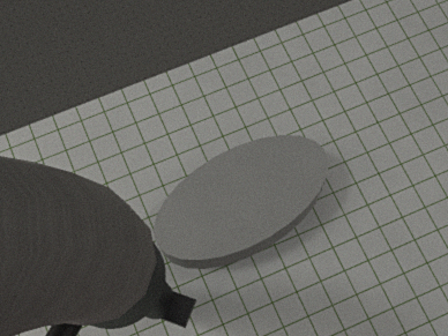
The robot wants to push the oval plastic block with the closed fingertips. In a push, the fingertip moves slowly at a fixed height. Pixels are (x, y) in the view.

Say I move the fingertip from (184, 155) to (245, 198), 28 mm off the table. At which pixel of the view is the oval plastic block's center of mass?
(242, 202)

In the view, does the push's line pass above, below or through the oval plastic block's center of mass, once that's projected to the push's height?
Through it

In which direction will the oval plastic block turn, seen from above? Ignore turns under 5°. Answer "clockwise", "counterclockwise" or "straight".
straight
